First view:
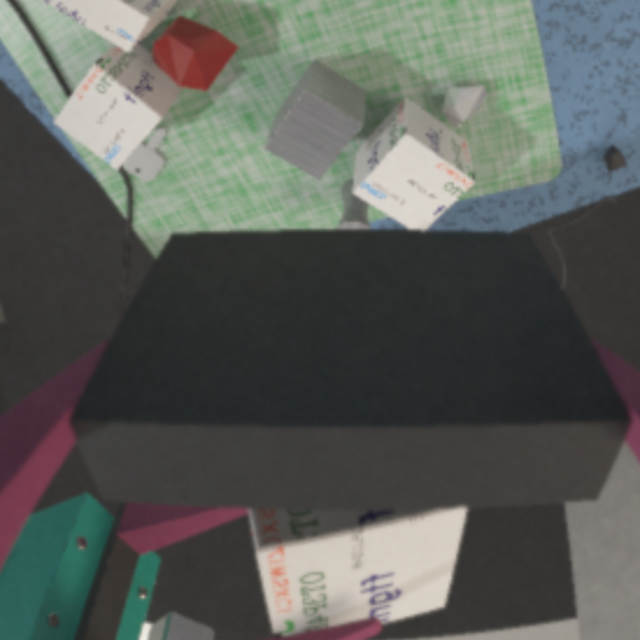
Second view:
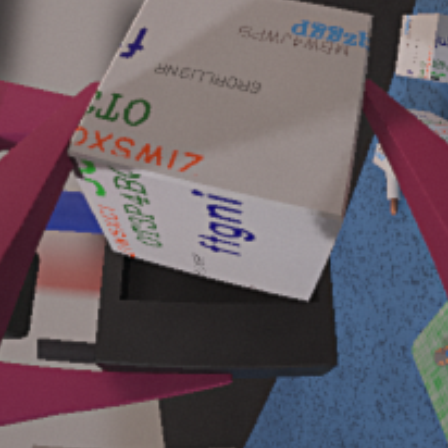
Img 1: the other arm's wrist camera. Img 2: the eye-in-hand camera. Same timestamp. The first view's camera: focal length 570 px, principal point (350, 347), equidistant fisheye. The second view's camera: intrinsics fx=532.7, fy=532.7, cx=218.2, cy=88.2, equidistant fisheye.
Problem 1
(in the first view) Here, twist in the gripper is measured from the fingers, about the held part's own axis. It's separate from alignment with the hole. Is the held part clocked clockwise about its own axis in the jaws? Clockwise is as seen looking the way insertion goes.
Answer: Yes
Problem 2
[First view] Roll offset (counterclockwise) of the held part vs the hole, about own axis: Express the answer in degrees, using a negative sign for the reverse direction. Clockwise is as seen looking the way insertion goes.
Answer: -15.4
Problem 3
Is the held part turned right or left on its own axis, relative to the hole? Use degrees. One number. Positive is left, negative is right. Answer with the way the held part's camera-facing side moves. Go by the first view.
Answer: -15.4
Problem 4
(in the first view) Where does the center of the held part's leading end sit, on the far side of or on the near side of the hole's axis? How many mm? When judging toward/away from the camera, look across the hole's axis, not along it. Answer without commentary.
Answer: Far side, 2.7 mm
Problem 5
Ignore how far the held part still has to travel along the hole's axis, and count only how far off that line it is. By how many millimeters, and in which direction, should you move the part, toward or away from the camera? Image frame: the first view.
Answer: 2.7 mm toward the camera
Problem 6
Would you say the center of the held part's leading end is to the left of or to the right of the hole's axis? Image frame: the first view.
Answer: Left
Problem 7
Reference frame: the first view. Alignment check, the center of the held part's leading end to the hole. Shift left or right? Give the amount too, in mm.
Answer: Right, 5.5 mm
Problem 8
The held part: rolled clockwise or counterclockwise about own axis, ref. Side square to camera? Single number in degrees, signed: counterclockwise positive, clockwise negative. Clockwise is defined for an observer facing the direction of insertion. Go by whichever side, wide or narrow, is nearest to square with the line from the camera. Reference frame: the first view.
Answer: -13.6
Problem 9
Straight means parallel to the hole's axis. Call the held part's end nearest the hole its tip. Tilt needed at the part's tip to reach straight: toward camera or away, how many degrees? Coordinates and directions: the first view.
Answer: Toward, 3.1°
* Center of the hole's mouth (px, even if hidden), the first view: (363, 382)
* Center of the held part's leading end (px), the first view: (338, 454)
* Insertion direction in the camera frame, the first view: [0.00, -0.80, -0.60]
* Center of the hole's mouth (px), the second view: (220, 213)
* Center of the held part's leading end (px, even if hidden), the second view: (234, 191)
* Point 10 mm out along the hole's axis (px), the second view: (221, 198)
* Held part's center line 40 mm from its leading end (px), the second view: (234, 92)
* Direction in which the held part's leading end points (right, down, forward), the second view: [0.02, 0.63, 0.78]
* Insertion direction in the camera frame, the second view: [-0.03, 0.63, 0.78]
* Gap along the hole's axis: 24.7 mm
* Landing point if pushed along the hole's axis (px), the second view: (229, 231)
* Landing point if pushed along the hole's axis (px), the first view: (336, 374)
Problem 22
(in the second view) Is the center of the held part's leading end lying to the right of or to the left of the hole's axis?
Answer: Right
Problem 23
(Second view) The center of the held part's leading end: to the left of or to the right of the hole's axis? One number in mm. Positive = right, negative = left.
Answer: 3.2
